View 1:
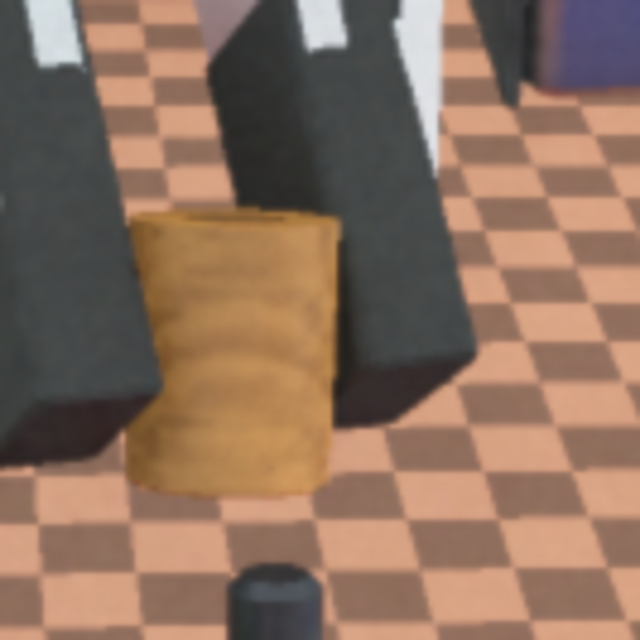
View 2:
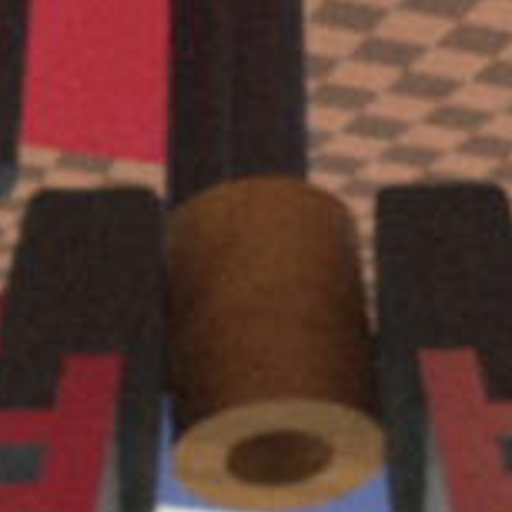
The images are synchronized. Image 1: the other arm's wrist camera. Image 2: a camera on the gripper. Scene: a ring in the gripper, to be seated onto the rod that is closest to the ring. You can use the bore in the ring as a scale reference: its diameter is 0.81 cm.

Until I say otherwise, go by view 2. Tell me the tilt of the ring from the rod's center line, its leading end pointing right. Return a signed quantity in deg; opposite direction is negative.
-4
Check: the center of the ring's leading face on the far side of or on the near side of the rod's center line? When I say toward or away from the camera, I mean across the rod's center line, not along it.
Near side
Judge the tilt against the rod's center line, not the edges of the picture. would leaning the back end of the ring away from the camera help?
yes
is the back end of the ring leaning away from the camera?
no
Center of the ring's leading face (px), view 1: (226, 481)
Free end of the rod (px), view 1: (275, 573)
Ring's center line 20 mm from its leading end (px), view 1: (233, 220)
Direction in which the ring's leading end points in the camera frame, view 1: [-0.02, 0.97, 0.23]
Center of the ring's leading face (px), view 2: (259, 236)
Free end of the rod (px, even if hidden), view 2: (267, 230)
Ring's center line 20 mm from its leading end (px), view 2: (279, 457)
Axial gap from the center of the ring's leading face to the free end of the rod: 5.3 mm
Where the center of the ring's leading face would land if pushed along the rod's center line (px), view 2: (259, 181)
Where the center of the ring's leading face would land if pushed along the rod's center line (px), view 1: (226, 546)
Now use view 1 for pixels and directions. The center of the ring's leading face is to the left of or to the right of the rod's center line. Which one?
Left
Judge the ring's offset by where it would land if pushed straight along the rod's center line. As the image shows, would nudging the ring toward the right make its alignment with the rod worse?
No
